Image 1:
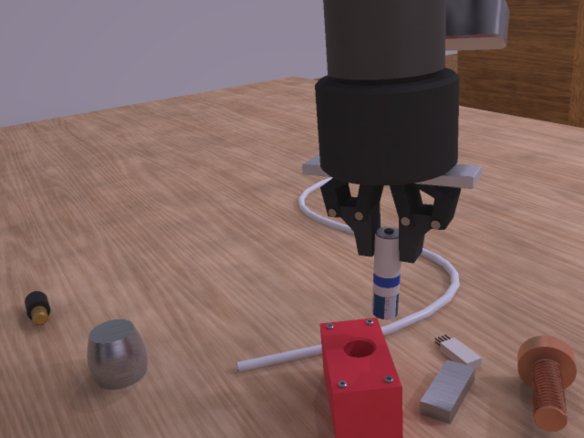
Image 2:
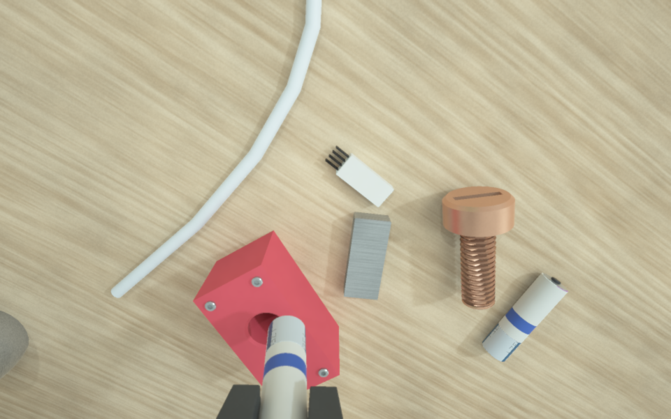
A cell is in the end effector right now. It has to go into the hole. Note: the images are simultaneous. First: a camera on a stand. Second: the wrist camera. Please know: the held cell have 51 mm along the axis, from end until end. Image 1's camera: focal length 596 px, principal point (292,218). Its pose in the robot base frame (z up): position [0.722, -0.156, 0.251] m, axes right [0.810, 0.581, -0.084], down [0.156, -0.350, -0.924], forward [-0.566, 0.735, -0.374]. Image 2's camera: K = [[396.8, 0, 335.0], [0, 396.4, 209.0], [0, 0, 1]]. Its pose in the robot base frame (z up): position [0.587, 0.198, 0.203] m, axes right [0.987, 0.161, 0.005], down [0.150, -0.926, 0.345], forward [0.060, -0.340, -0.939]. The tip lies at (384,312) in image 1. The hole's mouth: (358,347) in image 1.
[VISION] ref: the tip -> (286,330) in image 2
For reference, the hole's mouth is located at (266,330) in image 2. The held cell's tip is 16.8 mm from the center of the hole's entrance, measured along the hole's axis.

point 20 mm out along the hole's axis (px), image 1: (357,316)
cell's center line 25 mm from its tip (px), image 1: (386,273)
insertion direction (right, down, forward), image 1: [0.08, 0.92, 0.37]
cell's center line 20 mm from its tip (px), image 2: (285,368)
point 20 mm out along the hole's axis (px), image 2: (258,363)
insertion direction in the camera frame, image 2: [0.00, -0.35, 0.94]
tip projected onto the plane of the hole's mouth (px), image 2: (291,305)
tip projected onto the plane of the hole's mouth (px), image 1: (385,338)
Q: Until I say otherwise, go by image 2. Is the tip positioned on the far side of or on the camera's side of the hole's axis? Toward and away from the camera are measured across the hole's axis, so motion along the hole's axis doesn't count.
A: camera's side
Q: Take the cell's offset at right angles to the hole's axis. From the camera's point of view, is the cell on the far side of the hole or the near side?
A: The near side
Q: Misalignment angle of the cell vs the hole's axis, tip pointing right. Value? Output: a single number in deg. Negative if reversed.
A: -4.9
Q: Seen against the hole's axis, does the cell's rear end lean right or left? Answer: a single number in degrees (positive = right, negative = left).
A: 4.9
